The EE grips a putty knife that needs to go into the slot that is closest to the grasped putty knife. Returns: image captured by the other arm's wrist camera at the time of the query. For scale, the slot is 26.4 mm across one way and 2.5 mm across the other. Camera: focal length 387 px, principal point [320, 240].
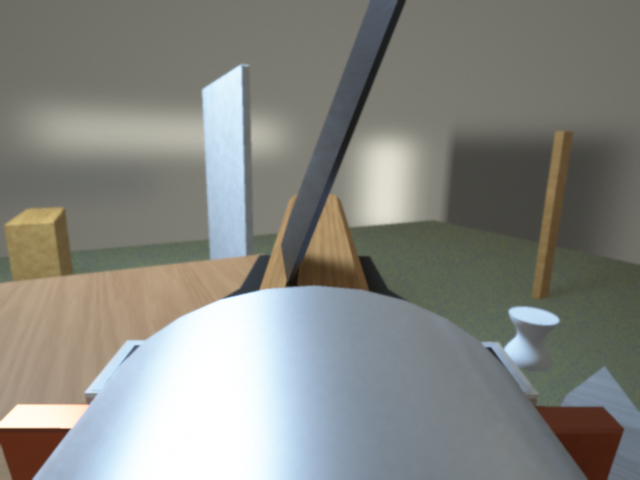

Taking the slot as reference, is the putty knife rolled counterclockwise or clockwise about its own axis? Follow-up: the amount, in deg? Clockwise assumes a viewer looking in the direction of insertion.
9 degrees counterclockwise

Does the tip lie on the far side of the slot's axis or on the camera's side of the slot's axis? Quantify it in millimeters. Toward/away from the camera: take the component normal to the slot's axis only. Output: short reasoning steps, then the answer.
Tip at [284, 262], slot at [293, 274]
Gap along the axis ≈ 0.9 mm
Pushed straight in, it lands at [285, 266]
Its miss has a component of 7.9 px away from the camera
Scale that way ≈ 1.56 px/mm
Offset = 7.9 / 1.56 = 5.1 mm
Answer: 5.1 mm to the far side

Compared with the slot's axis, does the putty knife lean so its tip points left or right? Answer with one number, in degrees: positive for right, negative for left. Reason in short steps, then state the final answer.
Tip at [284, 262]
50 mm back along its center line: [366, 49]
If it were straight, that would be at [281, 30]
The difference has a component of 85.3 px right
At about 4.89 px/mm, that's 85.3 / 4.89 = 17.4 mm
Its tail end leans asin(17.4 / 50) = 20° that way, so its tip points left
Answer: -20

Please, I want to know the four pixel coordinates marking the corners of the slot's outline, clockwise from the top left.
[291, 254], [300, 255], [295, 299], [282, 299]

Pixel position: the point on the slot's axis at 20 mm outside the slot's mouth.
[292, 186]

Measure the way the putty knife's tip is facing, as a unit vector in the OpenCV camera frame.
[-0.36, 0.89, 0.27]

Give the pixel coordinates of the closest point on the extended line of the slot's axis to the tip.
[293, 270]
